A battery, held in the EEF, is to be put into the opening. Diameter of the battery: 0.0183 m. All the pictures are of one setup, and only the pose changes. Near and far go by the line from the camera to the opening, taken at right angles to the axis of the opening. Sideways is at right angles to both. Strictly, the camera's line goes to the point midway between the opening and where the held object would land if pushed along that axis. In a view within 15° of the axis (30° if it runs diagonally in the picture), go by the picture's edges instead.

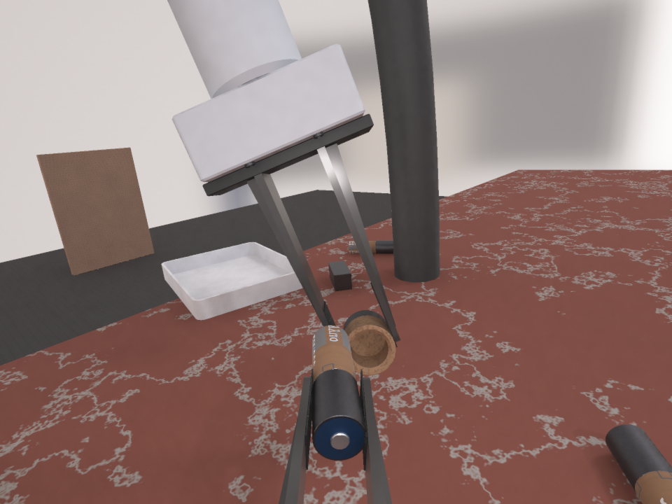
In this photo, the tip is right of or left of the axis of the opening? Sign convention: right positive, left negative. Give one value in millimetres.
-19.2
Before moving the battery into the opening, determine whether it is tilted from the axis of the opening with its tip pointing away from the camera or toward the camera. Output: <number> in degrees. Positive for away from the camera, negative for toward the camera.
-9
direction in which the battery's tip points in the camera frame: [-0.06, -0.27, 0.96]

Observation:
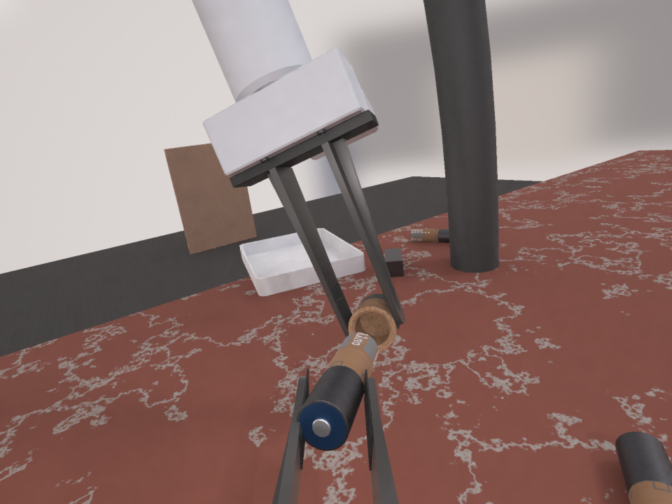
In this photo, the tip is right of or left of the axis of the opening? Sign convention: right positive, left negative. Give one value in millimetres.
-0.9
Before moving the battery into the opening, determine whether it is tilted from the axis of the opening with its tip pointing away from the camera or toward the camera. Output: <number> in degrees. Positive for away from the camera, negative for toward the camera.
0
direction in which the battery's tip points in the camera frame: [0.26, -0.14, 0.95]

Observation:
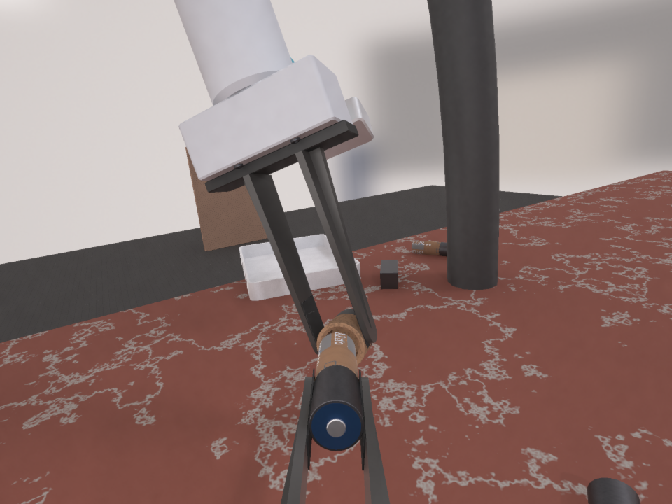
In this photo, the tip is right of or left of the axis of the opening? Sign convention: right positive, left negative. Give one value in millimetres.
2.1
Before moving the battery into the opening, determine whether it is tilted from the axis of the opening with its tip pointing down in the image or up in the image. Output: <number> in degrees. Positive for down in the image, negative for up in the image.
0
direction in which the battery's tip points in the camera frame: [0.01, -0.13, 0.99]

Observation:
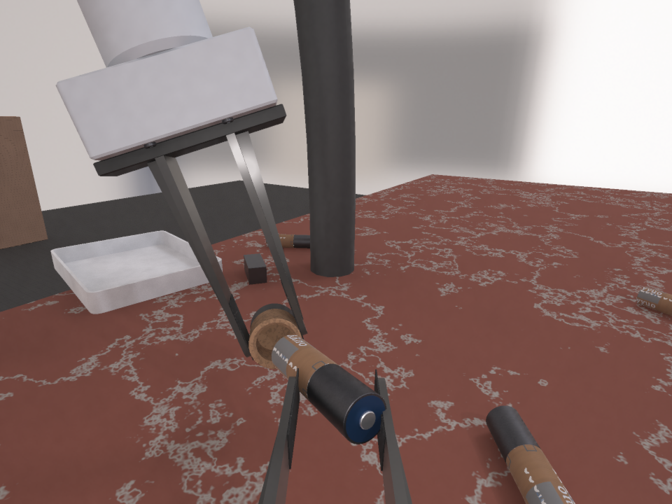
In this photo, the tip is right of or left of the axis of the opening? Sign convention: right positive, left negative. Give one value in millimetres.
5.8
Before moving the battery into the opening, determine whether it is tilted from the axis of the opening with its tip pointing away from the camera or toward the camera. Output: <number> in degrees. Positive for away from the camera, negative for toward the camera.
-2
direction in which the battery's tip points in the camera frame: [-0.51, -0.12, 0.85]

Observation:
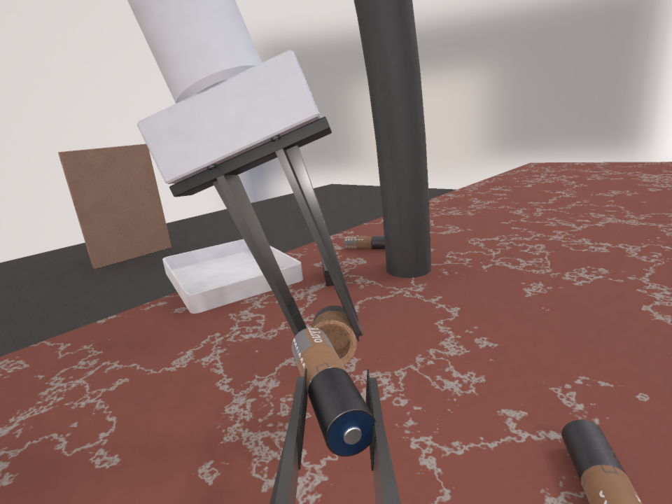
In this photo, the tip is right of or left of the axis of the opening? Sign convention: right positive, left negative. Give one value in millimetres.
-10.8
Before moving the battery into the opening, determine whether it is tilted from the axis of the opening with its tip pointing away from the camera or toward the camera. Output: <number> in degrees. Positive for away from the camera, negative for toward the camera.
-2
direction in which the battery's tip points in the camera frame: [-0.28, -0.23, 0.93]

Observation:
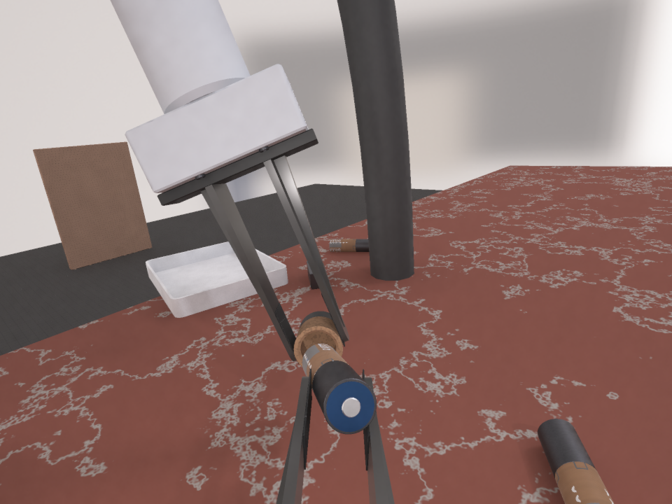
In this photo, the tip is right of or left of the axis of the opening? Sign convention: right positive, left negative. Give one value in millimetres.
1.8
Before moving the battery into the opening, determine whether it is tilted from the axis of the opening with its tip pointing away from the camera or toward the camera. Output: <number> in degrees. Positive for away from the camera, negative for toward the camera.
12
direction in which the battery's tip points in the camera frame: [-0.19, 0.06, 0.98]

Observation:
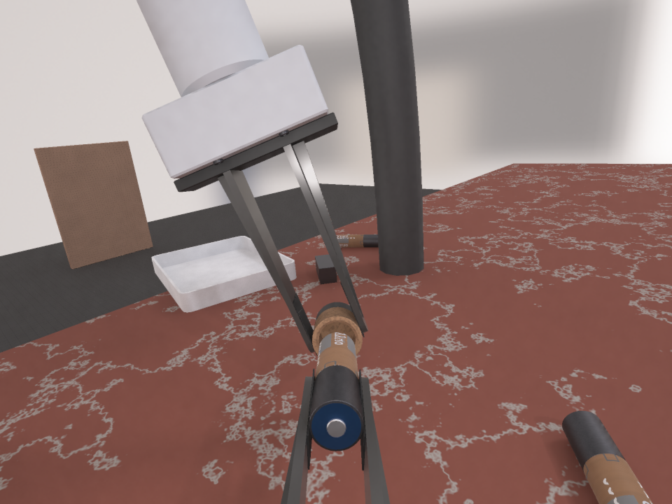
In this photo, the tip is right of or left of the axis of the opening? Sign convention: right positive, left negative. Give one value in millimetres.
0.0
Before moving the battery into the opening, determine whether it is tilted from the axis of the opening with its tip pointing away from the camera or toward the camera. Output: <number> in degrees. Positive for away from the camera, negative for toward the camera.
0
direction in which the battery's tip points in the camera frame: [0.01, -0.13, 0.99]

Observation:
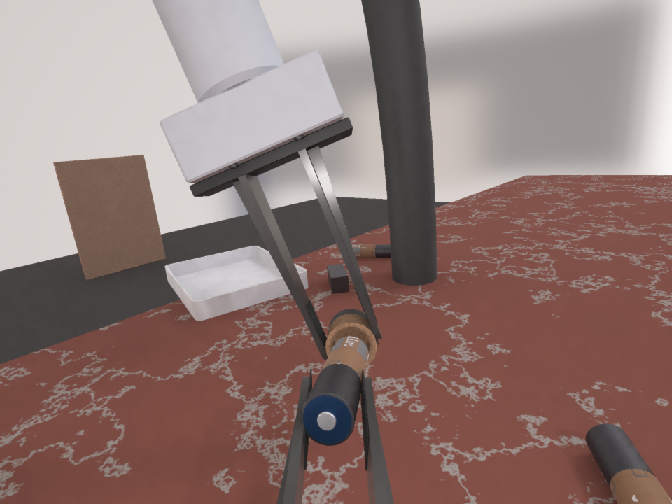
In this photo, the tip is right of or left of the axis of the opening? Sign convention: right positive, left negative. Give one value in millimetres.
-0.4
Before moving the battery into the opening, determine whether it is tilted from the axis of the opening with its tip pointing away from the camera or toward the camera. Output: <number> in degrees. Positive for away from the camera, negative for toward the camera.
2
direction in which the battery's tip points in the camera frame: [0.16, -0.07, 0.98]
